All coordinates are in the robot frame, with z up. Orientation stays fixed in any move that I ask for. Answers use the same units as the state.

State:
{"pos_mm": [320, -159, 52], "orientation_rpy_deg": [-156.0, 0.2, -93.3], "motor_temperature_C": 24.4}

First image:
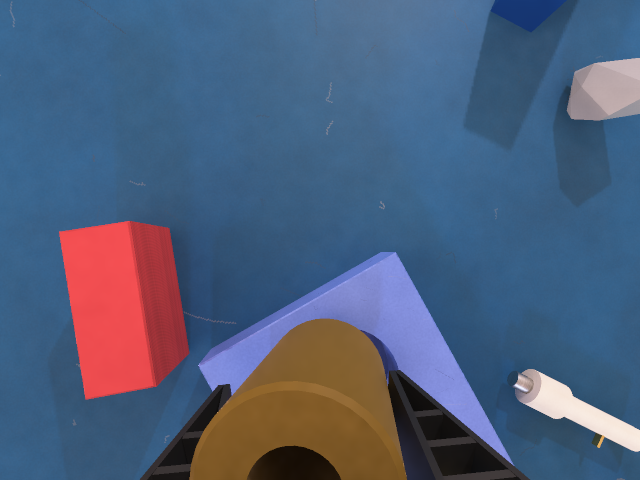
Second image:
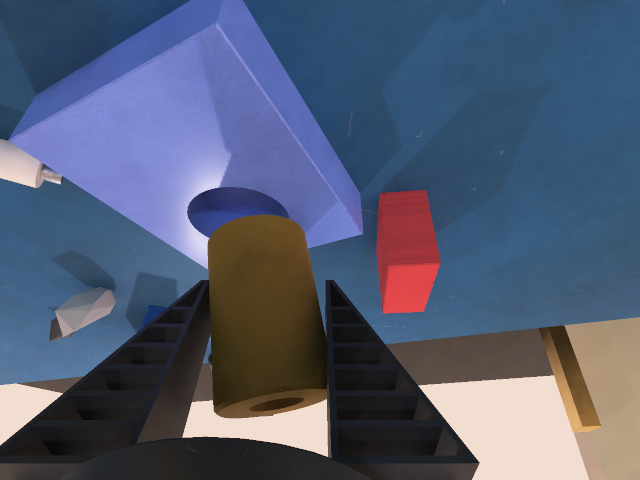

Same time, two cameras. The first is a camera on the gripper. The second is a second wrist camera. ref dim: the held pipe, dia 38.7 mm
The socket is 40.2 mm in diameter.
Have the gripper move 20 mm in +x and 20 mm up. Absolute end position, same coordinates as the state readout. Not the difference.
[340, -159, 72]
